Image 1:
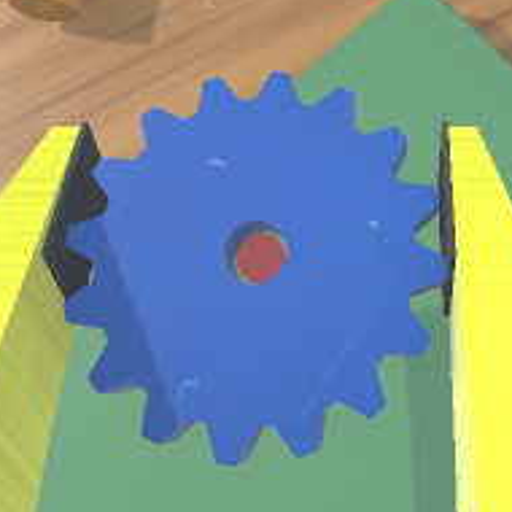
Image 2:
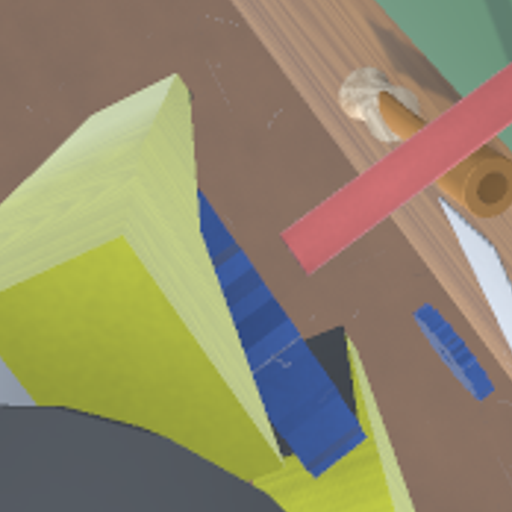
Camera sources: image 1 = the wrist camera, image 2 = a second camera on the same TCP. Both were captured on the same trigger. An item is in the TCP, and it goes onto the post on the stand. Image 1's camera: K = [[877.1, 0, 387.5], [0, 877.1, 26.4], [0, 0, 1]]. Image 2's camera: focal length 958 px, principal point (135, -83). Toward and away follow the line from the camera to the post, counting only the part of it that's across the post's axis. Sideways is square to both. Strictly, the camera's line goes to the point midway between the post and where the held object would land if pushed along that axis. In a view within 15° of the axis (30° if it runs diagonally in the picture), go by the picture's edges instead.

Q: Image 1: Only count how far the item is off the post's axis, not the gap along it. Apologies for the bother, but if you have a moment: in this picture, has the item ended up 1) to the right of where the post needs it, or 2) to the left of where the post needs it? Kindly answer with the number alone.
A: 1

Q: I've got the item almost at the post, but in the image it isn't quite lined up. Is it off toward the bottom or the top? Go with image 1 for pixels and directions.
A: bottom

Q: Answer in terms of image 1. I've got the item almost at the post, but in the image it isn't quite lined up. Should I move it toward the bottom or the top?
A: top

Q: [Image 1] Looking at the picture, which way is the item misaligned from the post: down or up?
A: Down
